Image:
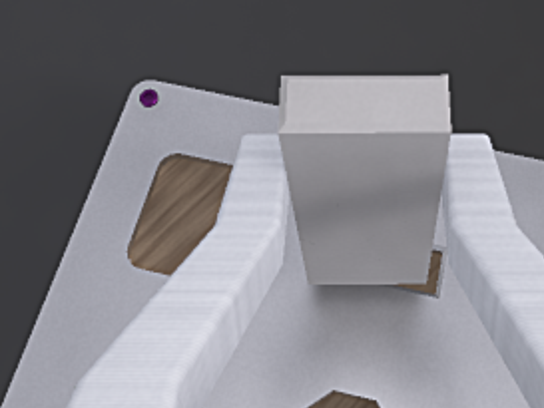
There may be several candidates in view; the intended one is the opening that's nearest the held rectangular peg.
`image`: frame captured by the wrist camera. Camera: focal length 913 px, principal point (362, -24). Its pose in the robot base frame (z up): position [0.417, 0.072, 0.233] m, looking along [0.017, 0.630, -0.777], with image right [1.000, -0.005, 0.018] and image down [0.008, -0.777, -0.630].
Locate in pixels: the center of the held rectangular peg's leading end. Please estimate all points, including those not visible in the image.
(367, 263)
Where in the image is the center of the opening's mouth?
(383, 259)
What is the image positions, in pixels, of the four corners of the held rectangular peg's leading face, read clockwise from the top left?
(314, 247), (419, 247), (420, 280), (313, 280)
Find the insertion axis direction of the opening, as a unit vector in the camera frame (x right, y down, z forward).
[0.00, 0.57, 0.82]
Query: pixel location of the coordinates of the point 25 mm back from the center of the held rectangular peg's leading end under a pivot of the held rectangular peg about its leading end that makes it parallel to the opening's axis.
(367, 226)
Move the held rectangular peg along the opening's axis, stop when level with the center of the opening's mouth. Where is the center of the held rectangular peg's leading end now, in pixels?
(367, 271)
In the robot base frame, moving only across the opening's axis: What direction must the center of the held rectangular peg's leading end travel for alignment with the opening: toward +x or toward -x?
+x
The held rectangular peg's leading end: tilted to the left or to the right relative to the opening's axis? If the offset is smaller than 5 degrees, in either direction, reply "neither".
neither
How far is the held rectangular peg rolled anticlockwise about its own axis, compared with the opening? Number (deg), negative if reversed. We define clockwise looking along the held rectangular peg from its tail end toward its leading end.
13
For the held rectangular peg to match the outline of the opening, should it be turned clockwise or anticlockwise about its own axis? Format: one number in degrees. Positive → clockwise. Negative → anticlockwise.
13
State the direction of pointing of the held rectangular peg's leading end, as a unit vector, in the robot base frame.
[0.03, 0.08, -1.00]
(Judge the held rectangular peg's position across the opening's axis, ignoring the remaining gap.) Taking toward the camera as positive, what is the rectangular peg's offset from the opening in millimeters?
3 mm
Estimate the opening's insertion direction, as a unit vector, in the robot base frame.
[0.02, 0.08, -1.00]
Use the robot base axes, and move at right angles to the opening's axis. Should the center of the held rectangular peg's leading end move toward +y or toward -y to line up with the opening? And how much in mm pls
3 mm +y
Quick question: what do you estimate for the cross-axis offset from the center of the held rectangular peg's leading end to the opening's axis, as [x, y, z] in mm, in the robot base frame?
[4.0, 3.0, 0.3]
